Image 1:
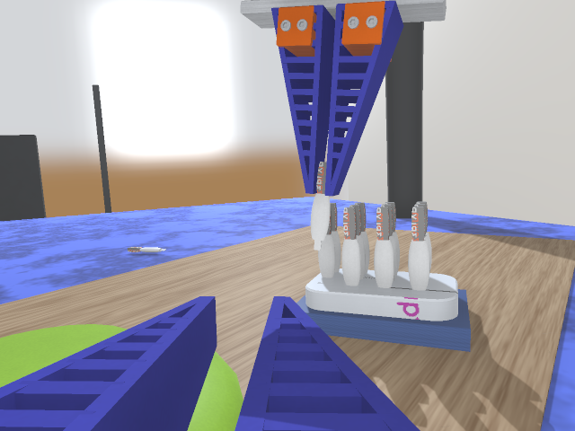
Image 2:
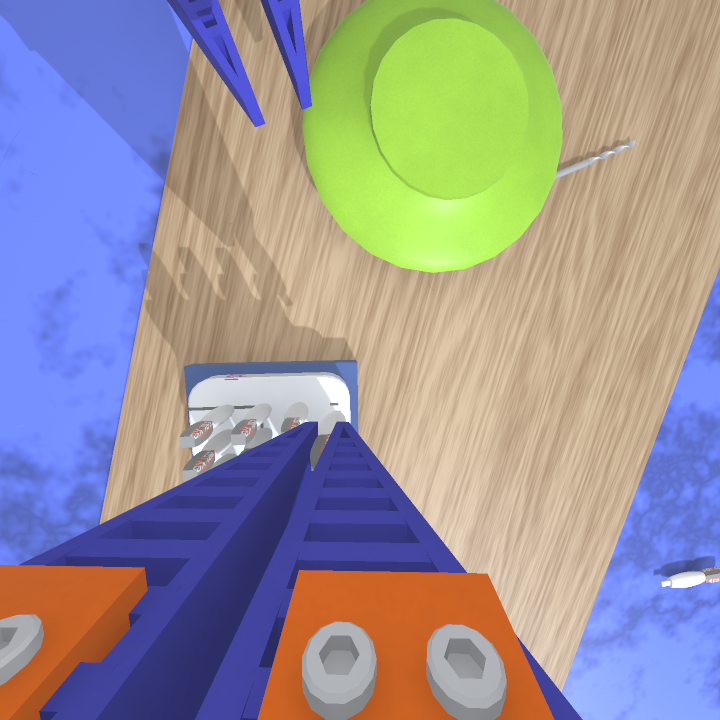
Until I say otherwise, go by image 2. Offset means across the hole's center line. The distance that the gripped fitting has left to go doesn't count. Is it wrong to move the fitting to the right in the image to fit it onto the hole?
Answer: Yes
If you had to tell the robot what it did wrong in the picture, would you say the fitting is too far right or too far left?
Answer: I'd say it's too far right.
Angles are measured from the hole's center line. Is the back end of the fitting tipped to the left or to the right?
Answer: left
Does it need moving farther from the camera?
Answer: Yes.
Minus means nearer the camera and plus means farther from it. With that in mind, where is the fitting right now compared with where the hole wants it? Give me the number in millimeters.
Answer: -1.8 mm
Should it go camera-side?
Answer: No.
